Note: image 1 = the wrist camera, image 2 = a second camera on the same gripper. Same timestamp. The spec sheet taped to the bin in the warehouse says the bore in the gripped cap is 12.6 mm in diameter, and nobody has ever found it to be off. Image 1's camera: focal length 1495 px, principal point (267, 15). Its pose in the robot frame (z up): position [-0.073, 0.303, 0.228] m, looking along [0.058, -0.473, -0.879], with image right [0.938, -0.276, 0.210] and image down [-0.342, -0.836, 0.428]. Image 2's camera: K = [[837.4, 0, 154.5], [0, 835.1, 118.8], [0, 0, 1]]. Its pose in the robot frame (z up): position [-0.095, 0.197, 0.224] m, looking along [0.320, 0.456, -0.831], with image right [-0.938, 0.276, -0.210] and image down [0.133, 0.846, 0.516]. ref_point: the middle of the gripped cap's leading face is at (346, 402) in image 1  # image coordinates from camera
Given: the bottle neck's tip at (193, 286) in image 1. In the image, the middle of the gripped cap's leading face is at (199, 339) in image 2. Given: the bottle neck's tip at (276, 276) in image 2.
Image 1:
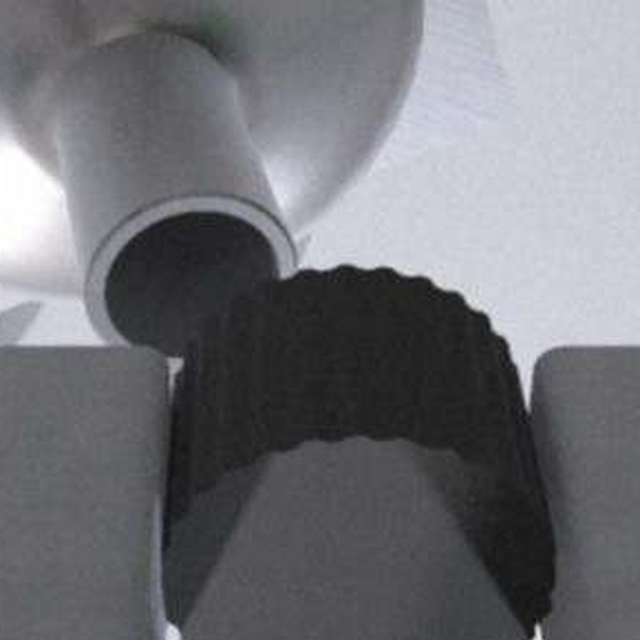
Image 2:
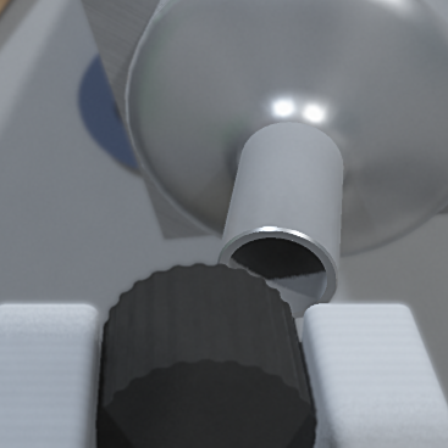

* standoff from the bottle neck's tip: 10 mm
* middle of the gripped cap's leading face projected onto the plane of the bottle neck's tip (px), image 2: (216, 263)
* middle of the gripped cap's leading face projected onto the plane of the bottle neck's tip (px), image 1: (299, 281)
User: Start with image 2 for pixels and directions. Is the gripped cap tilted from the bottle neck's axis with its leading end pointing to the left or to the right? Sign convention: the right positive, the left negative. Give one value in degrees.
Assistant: -12
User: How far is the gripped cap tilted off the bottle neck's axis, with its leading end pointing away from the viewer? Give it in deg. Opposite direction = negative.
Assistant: 4
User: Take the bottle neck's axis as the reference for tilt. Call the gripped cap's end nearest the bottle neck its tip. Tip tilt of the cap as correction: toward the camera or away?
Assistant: As correction, the tip should be tilted 4° toward the camera.
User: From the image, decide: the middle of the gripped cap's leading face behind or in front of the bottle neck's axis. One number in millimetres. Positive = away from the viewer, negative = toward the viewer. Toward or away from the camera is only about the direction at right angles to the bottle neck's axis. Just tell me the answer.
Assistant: 0
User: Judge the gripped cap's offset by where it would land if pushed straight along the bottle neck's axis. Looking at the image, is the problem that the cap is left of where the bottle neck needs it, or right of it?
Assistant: It's left of it.
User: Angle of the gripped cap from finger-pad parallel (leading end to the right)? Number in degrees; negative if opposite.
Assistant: 0
